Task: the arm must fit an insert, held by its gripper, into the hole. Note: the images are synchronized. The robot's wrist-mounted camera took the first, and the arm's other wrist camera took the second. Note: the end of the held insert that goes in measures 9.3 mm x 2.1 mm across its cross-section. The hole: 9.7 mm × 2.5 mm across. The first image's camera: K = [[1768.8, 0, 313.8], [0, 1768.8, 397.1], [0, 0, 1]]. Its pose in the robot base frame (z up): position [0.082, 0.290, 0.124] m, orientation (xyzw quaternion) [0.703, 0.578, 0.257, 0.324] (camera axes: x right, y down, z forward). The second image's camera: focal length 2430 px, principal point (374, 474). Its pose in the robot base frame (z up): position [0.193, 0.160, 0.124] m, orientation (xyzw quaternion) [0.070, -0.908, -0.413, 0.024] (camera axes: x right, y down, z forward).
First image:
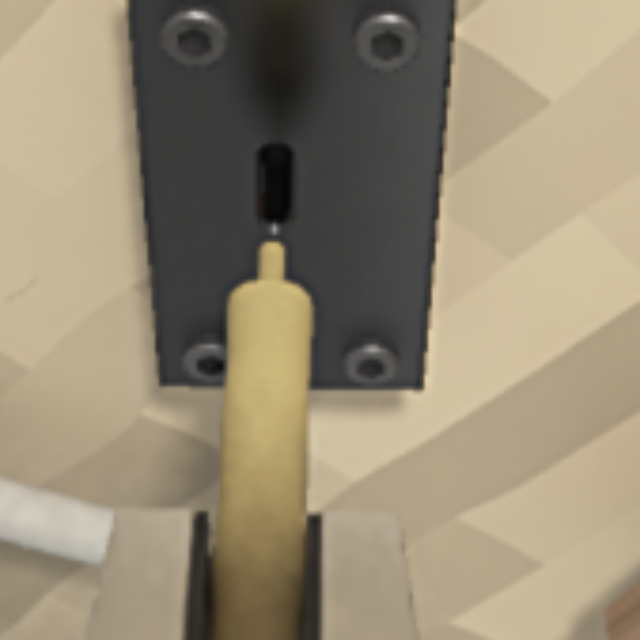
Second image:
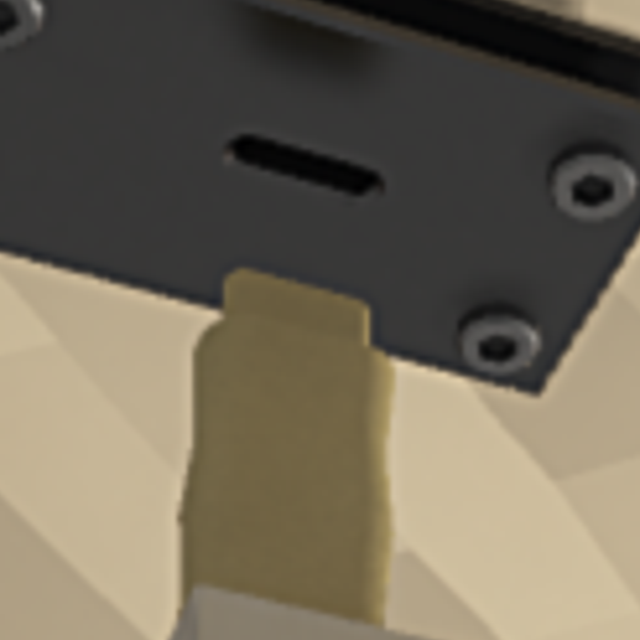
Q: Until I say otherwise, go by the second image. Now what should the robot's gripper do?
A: It's lined up and straight, so push it straight in.
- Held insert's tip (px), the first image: (272, 280)
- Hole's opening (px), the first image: (276, 188)
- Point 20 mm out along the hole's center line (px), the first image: (269, 355)
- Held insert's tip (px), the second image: (298, 295)
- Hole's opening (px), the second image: (304, 171)
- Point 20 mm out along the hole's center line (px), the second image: (292, 398)
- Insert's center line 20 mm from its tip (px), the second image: (285, 547)
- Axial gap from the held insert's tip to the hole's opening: 11.4 mm
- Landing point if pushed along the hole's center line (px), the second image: (304, 171)
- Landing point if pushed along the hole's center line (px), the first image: (276, 188)
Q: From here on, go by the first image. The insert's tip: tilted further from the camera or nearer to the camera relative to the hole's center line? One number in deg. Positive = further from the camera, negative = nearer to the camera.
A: 0
